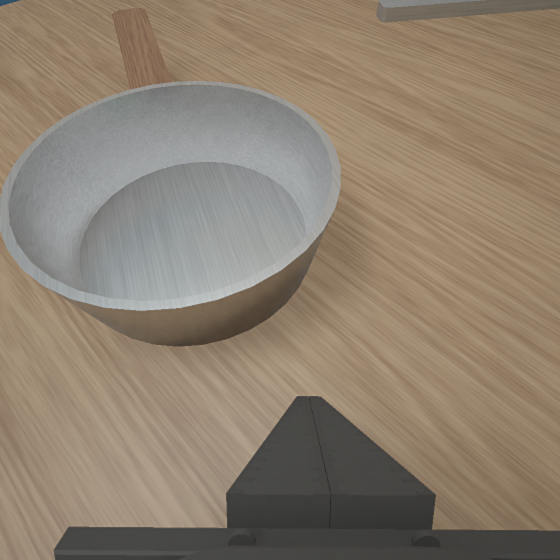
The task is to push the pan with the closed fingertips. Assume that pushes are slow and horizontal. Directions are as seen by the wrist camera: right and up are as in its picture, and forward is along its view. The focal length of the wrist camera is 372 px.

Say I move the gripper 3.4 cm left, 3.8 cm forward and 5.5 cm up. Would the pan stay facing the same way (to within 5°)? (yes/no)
yes
